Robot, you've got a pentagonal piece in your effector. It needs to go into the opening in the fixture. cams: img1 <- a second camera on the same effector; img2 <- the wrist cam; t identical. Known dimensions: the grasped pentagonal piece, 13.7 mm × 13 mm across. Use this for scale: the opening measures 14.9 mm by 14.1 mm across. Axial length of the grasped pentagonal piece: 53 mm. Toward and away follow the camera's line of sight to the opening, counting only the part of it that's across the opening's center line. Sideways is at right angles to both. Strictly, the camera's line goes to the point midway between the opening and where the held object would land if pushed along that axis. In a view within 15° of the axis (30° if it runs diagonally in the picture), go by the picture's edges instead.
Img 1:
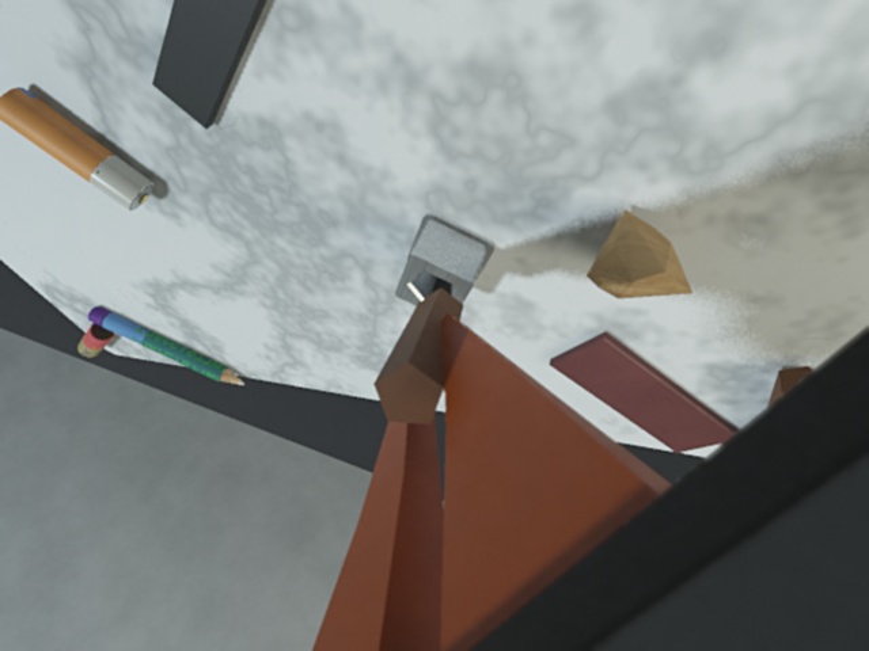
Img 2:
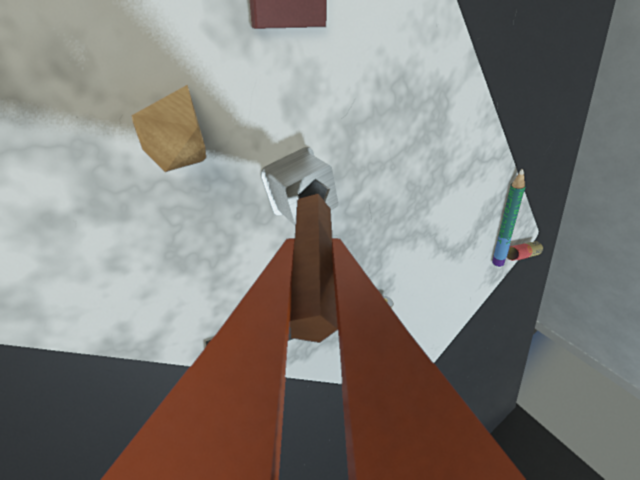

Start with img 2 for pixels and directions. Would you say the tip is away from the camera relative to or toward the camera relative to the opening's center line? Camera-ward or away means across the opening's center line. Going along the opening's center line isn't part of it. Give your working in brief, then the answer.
Img 2: tip at [312, 208], opening at [313, 197]
Img 1: tip at [440, 311], opening at [432, 290]
Let g be the gap along the axis, d the offset away from img 2's camera, and s the offset downward in img 2
s ≈ 3.8 mm
In img 2 it looks 2.0 mm out along the axis: 0.66 g + 0.75 d - 0.01 s = 2.0
In img 1 it looks 5.0 mm across the axis (right is positive): -0.87 d - 0.49 s = 5.0
Solving: g = 12.1 mm, d = -7.9 mm
So: toward

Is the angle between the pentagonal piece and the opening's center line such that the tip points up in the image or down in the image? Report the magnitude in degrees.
up, 29°

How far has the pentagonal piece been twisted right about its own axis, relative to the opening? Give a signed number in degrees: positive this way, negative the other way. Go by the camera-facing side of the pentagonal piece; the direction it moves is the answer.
11

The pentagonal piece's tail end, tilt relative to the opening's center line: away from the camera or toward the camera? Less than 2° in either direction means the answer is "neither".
toward
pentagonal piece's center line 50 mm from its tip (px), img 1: [411, 388]
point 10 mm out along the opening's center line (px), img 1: [421, 312]
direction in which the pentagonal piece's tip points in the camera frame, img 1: [0.13, -0.34, 0.93]
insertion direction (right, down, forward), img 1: [0.32, -0.74, 0.59]
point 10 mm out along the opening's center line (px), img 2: [326, 207]
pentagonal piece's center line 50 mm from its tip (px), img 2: [311, 319]
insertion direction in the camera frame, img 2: [-0.54, -0.48, 0.69]
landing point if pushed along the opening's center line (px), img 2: [296, 196]
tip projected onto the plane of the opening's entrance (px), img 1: [452, 283]
